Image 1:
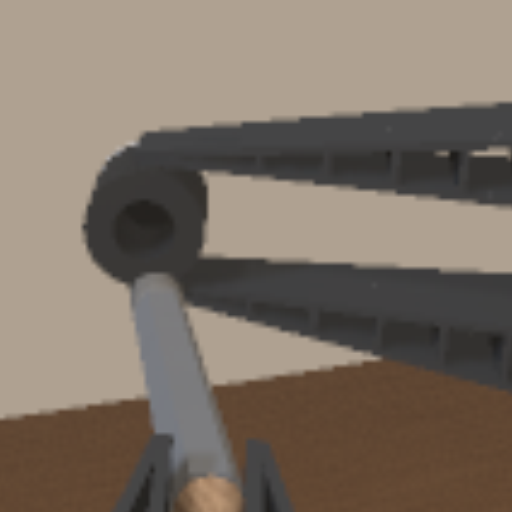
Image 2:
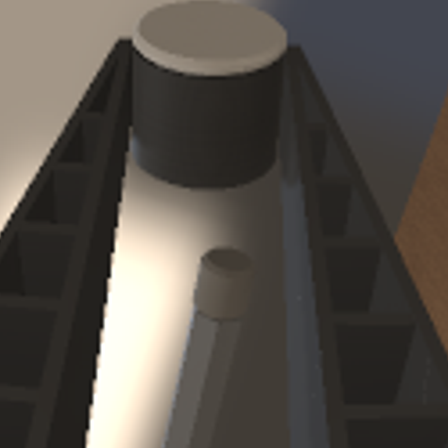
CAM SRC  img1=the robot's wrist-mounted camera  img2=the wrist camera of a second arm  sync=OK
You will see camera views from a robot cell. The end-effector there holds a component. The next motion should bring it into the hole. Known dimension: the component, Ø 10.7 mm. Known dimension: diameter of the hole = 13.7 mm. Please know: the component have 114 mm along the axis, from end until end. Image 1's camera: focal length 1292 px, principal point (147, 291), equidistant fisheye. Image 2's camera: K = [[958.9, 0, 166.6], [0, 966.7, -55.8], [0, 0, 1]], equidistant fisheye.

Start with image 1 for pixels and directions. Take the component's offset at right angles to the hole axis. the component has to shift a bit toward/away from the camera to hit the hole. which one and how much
toward, 5.2 mm
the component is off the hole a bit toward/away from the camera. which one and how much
away, 5.2 mm
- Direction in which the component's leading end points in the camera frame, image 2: [0.16, -0.96, -0.21]
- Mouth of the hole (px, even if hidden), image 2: (204, 149)
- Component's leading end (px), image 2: (229, 258)
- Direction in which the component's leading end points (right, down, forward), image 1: [-0.06, -0.27, 0.96]
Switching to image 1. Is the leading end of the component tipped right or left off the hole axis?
Left
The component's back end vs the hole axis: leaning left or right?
Right
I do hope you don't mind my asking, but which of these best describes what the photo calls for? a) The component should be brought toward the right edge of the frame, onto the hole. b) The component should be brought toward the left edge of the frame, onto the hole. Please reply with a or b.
b
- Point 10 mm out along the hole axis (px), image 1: (140, 247)
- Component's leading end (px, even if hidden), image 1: (156, 296)
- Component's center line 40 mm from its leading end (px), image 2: (192, 417)
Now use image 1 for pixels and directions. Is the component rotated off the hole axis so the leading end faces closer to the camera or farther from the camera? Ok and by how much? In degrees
Farther, 8.7 deg
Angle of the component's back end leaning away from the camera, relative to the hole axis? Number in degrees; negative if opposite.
-8.7
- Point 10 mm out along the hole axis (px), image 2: (202, 194)
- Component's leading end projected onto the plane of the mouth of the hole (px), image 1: (162, 256)
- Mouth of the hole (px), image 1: (144, 230)
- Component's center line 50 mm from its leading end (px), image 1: (176, 379)
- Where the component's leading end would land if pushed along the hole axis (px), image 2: (236, 162)
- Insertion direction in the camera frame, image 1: [0.07, -0.39, 0.92]
